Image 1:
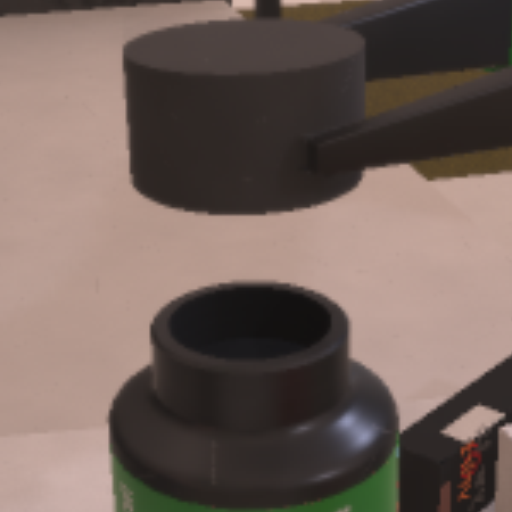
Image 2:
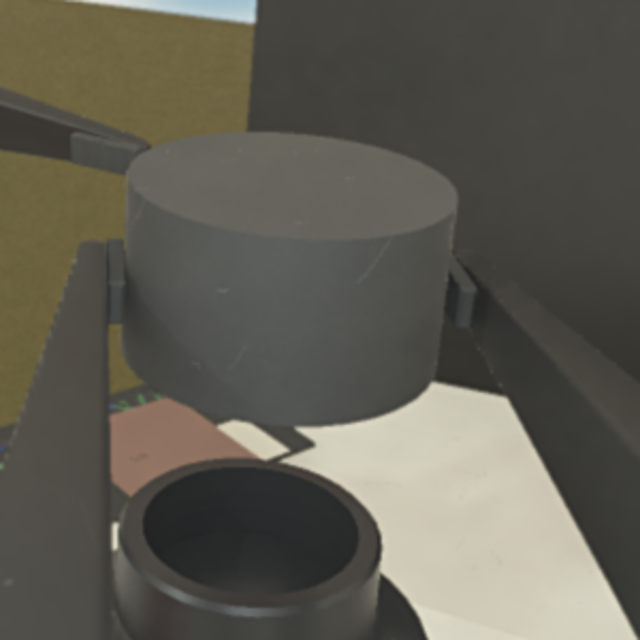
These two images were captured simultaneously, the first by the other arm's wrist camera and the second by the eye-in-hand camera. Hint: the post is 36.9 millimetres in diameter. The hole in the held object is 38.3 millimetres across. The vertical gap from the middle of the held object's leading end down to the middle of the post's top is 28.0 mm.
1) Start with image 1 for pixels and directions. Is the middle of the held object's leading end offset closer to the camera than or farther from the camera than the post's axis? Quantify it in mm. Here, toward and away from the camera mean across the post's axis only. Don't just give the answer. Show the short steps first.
Image 1: bottom at [246, 173], post at [249, 321]
Image 2: bottom at [278, 348], post at [250, 525]
Let g be the gap along the axis, d the offset away from image 1's camera, and s the offset to the right in image 1
s ≈ 0.3 mm
In image 1 it looks 26.0 mm out along the axis: 0.89 g + 0.45 d = 26.0
In image 2 it looks 1.7 mm across the axis (right is positive): 0.89 d - 0.46 s = 1.7
Solving: g = 28.2 mm, d = 2.1 mm
So: farther, 2.1 mm
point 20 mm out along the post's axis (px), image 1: [246, 220]
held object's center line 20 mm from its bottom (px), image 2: [290, 205]
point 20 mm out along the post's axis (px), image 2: [261, 397]
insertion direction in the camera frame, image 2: [-0.07, 0.95, 0.31]
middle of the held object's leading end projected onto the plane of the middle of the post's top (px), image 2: [262, 531]
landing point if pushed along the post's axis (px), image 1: [251, 315]

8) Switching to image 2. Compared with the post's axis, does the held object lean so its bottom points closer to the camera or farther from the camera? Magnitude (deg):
0°
